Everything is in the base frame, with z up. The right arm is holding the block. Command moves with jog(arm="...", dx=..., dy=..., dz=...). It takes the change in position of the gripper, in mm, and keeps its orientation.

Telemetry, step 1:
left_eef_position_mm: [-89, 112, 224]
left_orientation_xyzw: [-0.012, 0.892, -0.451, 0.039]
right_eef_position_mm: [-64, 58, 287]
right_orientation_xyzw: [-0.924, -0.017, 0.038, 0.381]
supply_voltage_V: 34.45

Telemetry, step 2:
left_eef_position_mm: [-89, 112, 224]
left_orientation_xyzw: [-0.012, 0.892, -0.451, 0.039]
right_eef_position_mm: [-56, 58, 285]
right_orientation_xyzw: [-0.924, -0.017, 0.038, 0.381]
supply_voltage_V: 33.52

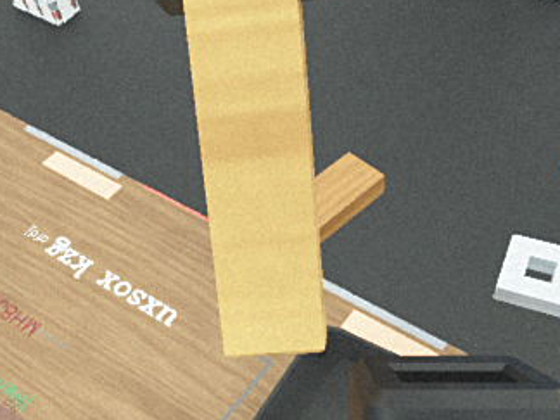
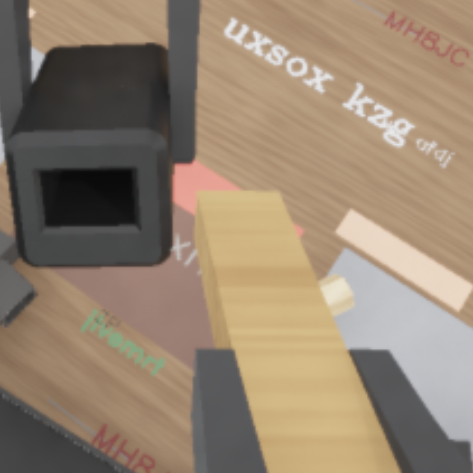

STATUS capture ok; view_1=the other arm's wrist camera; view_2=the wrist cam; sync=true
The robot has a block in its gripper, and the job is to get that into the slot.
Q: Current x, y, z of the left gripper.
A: [-89, 112, 224]
